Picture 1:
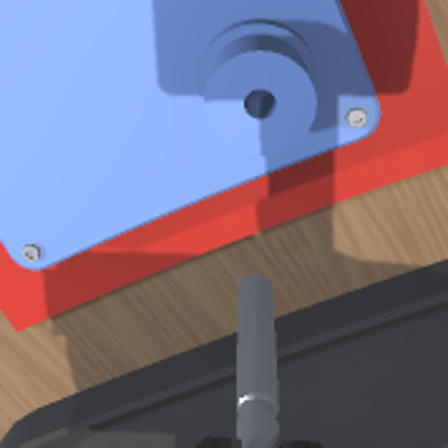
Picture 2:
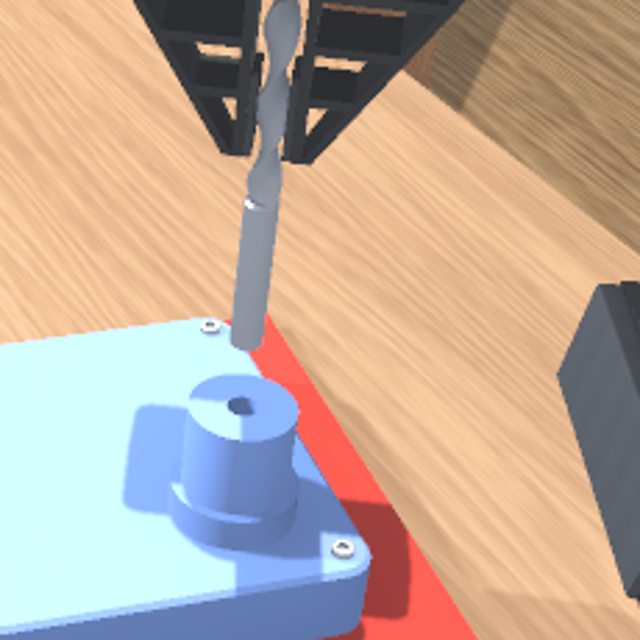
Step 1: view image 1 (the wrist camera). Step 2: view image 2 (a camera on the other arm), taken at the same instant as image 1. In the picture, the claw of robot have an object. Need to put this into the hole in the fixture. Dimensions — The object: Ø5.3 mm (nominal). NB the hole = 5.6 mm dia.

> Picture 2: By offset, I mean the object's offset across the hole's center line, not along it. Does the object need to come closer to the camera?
No.
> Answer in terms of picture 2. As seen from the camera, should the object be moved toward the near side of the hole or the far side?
far
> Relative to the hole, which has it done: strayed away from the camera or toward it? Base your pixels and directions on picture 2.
toward
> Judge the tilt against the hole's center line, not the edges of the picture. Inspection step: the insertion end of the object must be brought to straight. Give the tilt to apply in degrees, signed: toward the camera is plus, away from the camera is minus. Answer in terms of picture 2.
5°
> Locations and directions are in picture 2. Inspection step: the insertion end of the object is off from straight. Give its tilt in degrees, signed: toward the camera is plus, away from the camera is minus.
-5°
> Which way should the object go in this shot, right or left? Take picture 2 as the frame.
It should go right.
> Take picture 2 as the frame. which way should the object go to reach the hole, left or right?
right
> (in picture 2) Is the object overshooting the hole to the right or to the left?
left
